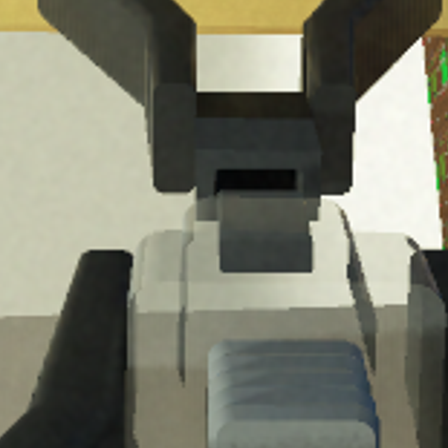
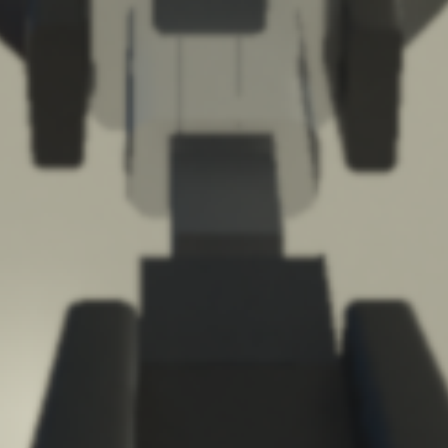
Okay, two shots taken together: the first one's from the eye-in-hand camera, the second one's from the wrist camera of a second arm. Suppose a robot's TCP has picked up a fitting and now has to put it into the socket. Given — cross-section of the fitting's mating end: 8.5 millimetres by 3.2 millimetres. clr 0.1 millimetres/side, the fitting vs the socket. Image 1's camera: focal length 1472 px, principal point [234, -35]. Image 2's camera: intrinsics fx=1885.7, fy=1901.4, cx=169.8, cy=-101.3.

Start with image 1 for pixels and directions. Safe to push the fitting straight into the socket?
Yes. It's lined up and straight, so push it straight in.

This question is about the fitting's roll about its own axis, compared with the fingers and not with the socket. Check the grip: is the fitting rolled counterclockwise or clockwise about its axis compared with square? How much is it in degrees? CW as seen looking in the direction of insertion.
clockwise, 1°
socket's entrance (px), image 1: [257, 185]
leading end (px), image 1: [260, 204]
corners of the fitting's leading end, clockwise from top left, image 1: [220, 190], [300, 190], [300, 219], [219, 218]
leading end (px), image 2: [227, 250]
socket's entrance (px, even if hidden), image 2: [231, 300]
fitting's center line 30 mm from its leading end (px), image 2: [214, 55]
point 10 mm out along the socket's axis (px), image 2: [225, 221]
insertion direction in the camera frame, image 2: [0.01, 0.41, -0.91]
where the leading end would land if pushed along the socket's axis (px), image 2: [231, 300]
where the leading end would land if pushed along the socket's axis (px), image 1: [257, 185]
